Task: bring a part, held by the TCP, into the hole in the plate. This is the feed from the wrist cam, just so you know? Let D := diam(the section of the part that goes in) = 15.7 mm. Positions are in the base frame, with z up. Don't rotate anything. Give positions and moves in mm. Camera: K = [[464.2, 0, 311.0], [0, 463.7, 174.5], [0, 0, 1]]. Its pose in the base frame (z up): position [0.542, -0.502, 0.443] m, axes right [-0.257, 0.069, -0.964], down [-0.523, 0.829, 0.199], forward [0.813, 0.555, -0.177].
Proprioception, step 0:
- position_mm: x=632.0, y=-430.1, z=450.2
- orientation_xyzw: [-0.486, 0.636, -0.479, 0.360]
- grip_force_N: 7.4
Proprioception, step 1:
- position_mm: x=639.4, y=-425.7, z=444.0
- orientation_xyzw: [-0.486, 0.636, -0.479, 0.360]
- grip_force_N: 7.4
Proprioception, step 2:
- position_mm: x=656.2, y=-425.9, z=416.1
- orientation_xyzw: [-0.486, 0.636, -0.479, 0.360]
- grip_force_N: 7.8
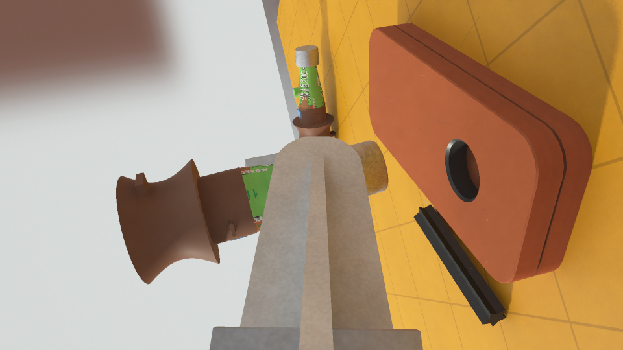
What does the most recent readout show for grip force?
7.8 N
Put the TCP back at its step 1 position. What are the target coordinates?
x=639.4, y=-425.7, z=444.0
